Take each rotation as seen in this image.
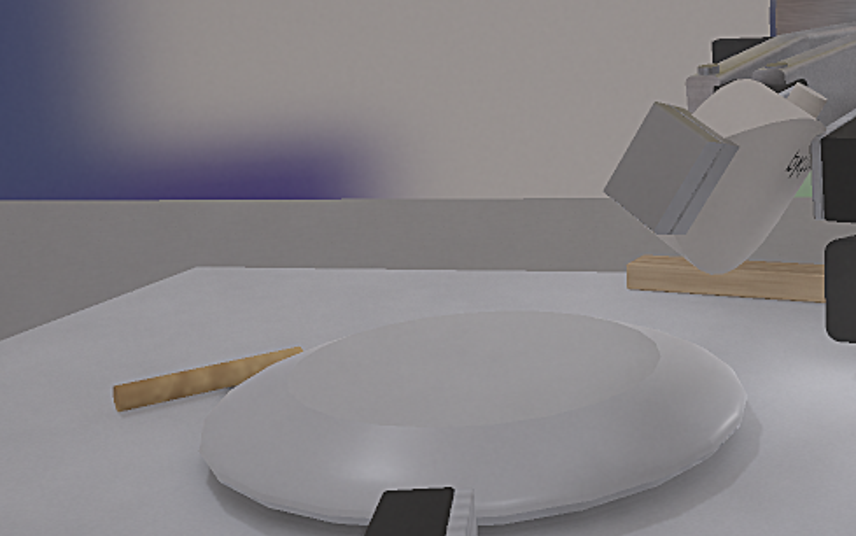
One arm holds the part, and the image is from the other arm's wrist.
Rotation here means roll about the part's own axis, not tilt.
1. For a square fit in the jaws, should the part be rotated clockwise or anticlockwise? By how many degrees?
anticlockwise, 31 deg
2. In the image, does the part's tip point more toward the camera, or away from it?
toward
